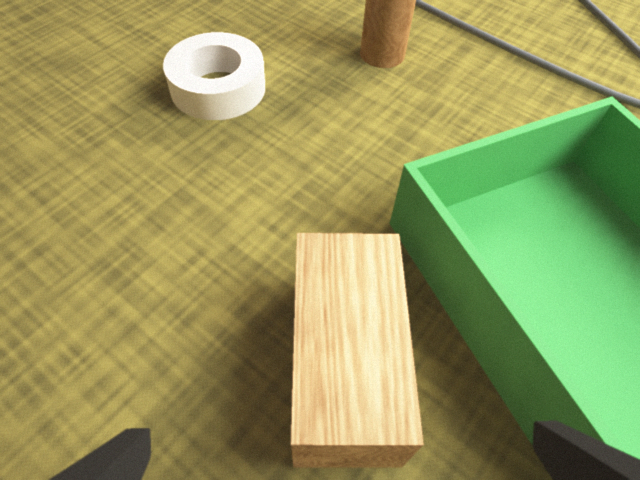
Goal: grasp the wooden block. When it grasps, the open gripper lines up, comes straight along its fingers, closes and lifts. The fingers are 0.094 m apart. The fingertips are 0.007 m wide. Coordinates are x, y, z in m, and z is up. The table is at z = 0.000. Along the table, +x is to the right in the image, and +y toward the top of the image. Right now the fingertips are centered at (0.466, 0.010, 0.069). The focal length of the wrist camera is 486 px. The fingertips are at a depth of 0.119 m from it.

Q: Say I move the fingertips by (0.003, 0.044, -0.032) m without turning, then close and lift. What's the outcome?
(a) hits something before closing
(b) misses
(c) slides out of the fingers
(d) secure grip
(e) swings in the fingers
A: d

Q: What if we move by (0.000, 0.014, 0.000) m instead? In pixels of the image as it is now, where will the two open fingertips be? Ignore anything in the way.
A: (161, 382) and (519, 377)

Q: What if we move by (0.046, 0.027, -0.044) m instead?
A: (331, 387) and (595, 383)

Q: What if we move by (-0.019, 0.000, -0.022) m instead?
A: (102, 458) and (437, 451)
